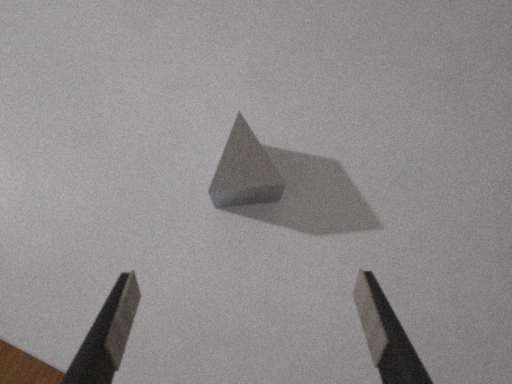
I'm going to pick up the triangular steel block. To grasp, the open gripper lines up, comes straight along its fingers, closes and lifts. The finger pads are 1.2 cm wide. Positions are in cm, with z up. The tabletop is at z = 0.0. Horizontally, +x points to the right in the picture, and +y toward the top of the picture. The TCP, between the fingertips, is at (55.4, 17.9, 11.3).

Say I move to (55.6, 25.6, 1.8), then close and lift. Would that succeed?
Yes
